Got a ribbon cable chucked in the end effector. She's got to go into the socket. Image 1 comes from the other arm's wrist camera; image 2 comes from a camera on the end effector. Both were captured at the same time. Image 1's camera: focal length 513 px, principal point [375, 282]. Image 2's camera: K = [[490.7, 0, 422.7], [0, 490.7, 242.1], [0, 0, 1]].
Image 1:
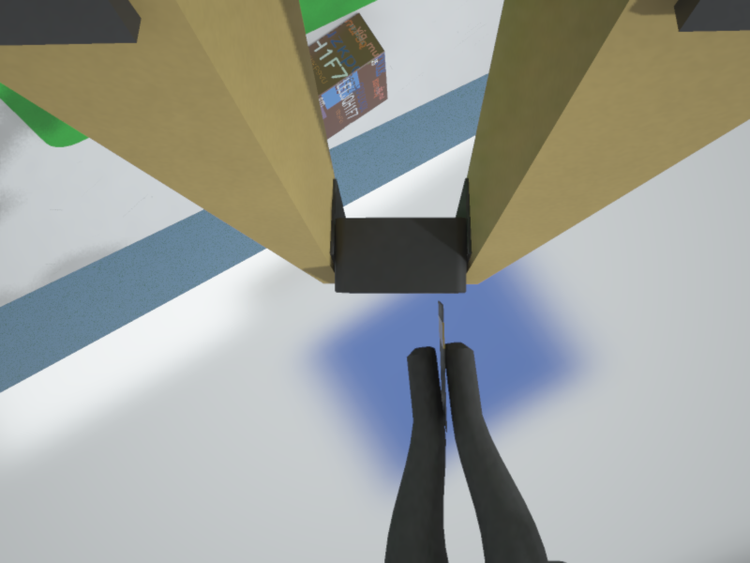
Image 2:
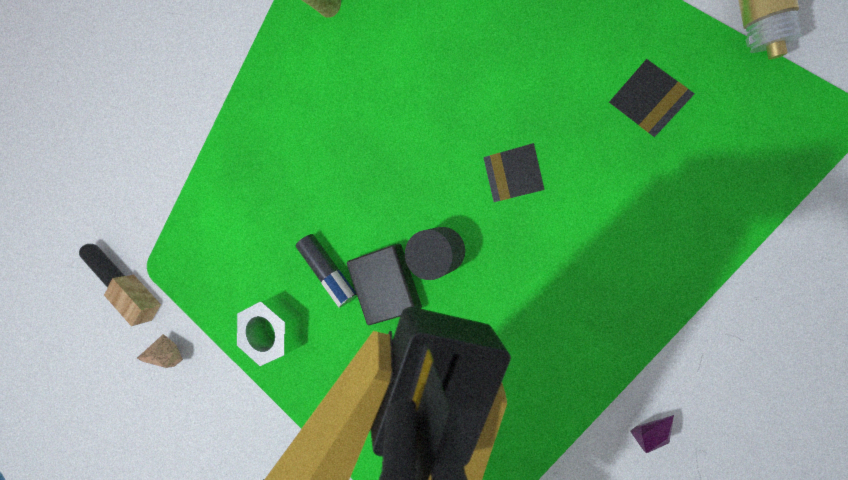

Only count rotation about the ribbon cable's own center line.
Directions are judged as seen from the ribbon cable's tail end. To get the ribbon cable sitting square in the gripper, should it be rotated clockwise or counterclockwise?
counterclockwise
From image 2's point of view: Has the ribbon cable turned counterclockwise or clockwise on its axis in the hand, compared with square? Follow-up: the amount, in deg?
15° clockwise
